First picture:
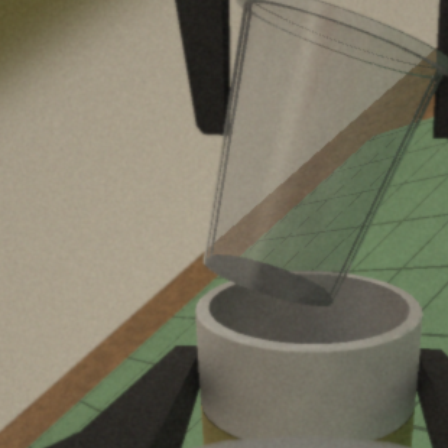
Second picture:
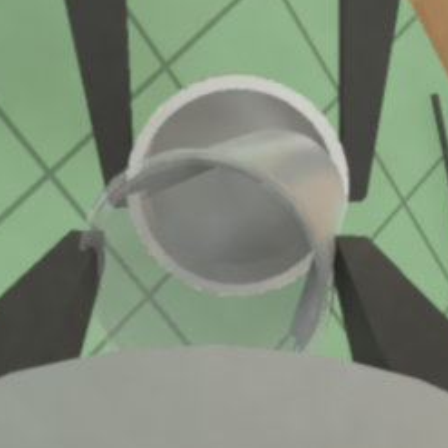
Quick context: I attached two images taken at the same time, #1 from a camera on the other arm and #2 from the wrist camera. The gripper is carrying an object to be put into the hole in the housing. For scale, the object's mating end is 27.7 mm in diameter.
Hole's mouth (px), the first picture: x=309, y=304
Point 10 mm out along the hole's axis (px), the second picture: x=237, y=195
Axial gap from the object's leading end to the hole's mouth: 4.6 mm
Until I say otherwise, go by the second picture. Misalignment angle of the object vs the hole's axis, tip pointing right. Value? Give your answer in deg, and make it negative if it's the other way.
17
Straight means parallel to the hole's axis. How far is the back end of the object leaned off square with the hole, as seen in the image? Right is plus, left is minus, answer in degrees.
-17°
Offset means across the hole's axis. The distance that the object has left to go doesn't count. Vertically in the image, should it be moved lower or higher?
Higher
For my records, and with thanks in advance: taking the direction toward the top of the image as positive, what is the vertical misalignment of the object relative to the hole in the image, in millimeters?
-0.9 mm
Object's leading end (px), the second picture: x=278, y=196
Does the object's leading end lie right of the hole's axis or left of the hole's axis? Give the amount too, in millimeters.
Right, 8.2 mm
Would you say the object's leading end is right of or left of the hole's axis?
Right
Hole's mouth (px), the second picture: x=237, y=188
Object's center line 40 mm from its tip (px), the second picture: x=218, y=262
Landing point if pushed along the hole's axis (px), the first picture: x=269, y=302
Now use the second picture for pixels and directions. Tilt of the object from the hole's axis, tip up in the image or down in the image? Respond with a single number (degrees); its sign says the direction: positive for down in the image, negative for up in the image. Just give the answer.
-8
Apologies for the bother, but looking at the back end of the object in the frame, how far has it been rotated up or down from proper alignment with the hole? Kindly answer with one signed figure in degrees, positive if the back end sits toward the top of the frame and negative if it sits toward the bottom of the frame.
-8°
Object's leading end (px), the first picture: x=269, y=281
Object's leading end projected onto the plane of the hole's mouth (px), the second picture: x=276, y=193
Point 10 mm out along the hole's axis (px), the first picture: x=310, y=257
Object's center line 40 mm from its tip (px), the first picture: x=332, y=80
